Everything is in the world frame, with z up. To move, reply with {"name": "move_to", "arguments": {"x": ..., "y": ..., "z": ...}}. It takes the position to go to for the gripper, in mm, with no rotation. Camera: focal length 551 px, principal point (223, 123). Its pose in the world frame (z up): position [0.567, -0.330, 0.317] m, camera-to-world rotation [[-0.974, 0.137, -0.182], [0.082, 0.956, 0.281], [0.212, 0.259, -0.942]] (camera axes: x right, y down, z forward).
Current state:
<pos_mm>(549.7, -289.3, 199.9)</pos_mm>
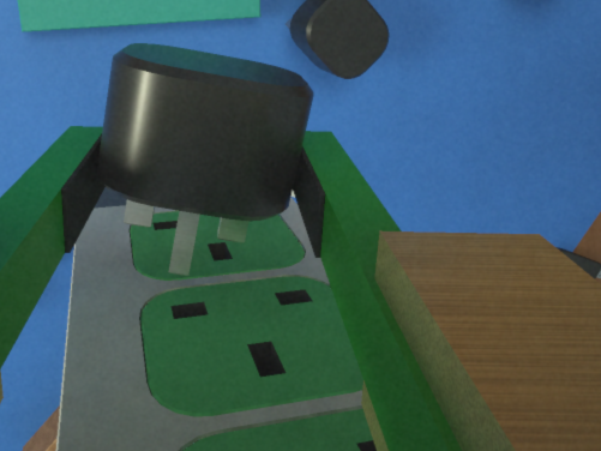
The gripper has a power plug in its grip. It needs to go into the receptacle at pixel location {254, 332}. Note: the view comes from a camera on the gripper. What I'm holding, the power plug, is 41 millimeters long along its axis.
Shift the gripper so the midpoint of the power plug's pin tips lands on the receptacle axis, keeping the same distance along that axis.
{"name": "move_to", "arguments": {"x": 539.1, "y": -288.4, "z": 221.2}}
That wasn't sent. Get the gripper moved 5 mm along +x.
{"name": "move_to", "arguments": {"x": 554.7, "y": -289.3, "z": 199.9}}
